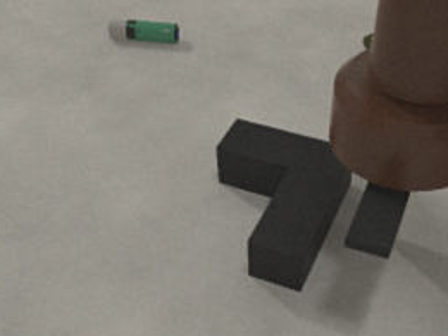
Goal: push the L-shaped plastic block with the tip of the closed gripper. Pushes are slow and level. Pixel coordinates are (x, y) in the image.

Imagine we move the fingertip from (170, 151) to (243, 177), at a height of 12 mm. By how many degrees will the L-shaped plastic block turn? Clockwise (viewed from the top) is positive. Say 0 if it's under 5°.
0
